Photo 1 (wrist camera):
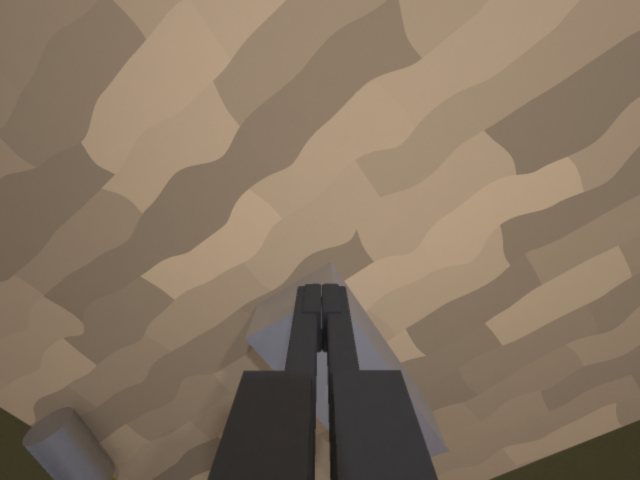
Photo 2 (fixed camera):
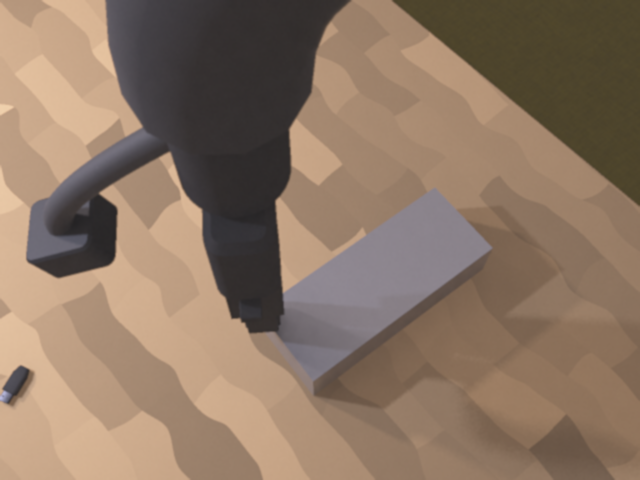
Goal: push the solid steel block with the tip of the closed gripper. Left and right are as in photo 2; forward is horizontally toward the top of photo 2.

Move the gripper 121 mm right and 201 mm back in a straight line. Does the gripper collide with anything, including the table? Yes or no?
No
